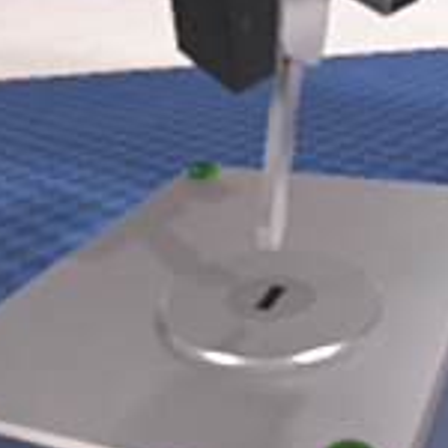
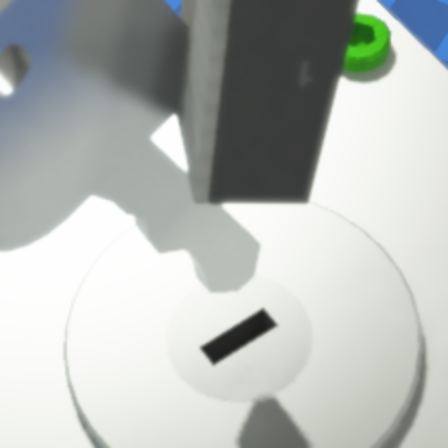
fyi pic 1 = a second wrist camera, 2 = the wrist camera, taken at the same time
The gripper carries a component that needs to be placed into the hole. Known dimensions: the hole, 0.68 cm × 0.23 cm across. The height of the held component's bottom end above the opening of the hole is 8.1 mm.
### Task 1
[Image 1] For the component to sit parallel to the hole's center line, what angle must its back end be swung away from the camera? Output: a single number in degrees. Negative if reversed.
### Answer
-18

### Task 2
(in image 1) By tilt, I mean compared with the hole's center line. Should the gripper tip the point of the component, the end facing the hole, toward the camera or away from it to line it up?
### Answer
Away from it

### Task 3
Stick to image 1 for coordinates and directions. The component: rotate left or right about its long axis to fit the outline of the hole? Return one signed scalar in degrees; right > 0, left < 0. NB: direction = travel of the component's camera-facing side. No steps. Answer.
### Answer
-3

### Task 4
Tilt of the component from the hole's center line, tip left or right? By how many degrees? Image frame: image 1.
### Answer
Left, 11 degrees

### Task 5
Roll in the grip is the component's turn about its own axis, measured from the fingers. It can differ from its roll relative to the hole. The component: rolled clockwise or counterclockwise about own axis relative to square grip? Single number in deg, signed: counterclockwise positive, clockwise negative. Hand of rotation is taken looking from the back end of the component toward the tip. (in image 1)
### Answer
35

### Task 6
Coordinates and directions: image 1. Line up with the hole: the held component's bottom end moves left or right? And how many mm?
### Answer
Left, 0.2 mm

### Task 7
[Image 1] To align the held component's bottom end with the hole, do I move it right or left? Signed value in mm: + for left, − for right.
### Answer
0.2

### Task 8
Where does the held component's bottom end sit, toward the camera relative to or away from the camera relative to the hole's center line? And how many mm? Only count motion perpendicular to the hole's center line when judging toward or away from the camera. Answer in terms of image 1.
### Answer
Toward, 1.4 mm
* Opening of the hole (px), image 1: [270, 297]
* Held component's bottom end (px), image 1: [268, 247]
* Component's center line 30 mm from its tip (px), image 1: [295, 27]
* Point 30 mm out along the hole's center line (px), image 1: [255, 87]
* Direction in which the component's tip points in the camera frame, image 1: [-0.12, 0.99, -0.09]
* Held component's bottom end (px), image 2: [239, 276]
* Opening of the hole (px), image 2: [238, 336]
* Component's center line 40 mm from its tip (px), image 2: [6, 71]
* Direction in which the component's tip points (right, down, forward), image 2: [0.51, 0.35, 0.78]
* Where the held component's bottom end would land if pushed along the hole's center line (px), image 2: [244, 323]
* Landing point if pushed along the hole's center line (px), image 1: [272, 302]
